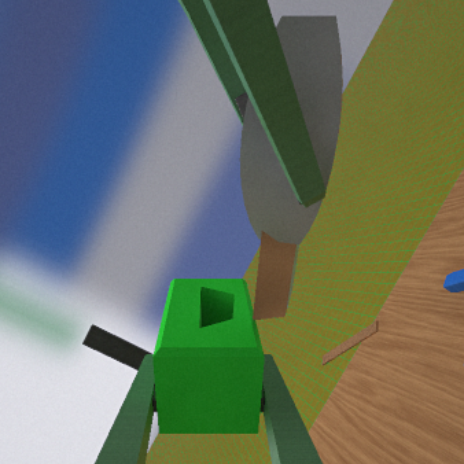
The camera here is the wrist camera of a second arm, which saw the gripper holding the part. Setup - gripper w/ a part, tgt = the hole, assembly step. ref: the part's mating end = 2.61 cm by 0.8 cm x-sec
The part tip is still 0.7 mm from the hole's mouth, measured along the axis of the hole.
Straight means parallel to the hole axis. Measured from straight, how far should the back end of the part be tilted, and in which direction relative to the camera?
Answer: 3°, away from the camera
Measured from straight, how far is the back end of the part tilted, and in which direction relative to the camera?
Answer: 3°, toward the camera
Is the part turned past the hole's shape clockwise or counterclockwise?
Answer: clockwise
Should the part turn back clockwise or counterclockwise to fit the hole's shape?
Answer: counterclockwise
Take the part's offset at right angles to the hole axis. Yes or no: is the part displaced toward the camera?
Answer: No
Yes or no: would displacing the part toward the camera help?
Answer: Yes
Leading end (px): [274, 302]
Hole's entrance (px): [217, 305]
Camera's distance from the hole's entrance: 11.5 cm
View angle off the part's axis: 64 degrees
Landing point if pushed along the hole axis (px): [274, 304]
